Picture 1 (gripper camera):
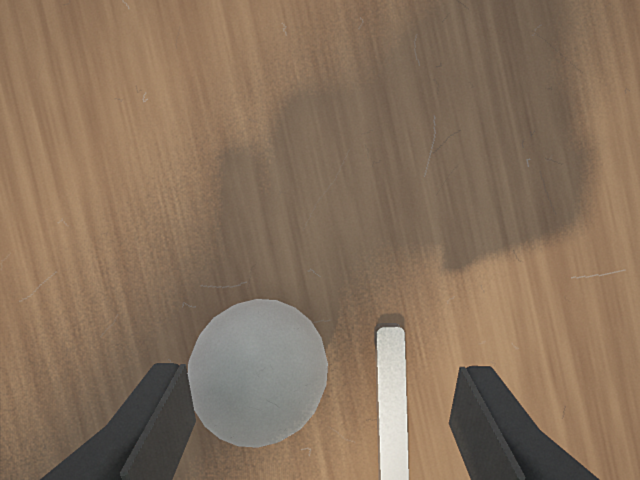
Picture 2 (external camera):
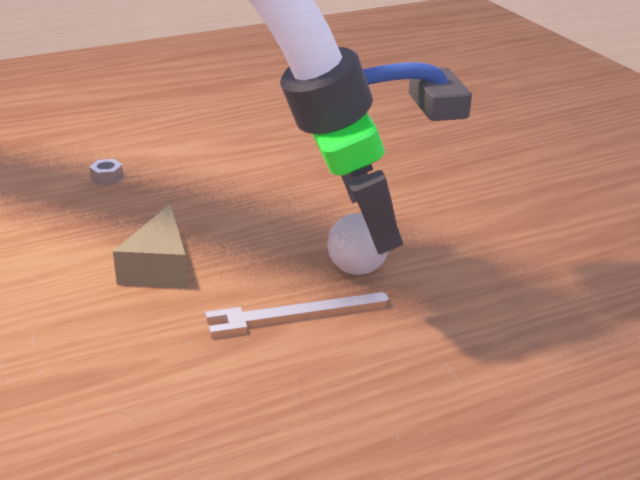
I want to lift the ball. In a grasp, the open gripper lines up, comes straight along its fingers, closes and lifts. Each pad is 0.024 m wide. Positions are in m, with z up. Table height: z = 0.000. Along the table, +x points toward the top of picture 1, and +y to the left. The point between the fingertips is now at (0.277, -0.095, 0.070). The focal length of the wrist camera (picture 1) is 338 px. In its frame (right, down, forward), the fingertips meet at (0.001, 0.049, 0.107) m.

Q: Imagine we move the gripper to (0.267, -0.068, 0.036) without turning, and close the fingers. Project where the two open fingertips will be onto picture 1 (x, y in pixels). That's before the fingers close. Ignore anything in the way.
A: (159, 376) and (357, 378)

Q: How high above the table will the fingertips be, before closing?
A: 0.036 m

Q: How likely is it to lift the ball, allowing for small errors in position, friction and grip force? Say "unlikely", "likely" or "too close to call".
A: likely
